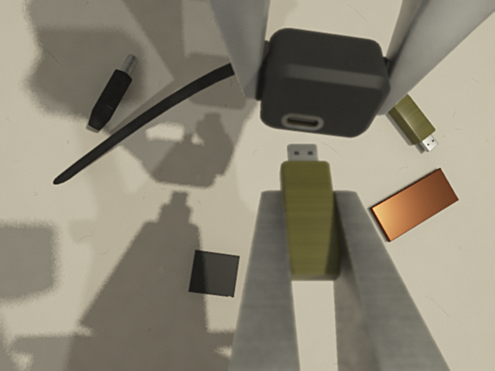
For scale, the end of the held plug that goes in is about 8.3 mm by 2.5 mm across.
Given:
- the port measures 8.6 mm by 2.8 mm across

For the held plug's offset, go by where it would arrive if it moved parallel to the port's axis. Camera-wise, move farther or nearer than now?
Nearer

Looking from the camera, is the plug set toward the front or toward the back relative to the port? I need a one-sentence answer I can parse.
It is set toward the back.

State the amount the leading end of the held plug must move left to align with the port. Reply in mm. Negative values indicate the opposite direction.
-0.4

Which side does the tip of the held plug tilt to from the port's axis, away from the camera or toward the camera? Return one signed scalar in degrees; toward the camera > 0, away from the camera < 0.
5

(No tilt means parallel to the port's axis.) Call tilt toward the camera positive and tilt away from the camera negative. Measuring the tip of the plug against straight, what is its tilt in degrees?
+5°

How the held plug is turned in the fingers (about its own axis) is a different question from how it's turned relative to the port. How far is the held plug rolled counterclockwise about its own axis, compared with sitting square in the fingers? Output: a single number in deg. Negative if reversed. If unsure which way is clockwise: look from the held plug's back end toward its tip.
0

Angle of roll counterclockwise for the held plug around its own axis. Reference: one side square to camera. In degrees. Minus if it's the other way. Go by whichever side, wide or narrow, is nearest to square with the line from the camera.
-11

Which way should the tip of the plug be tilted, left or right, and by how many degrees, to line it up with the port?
Right, 3 degrees

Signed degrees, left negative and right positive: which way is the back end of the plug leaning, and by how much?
+3°
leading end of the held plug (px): [301, 145]
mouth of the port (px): [302, 122]
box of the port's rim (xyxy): [286, 116, 318, 127]
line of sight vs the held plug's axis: 55 degrees
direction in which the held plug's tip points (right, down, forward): [0.00, -0.88, 0.48]
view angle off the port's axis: 46 degrees
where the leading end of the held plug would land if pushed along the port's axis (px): [301, 140]
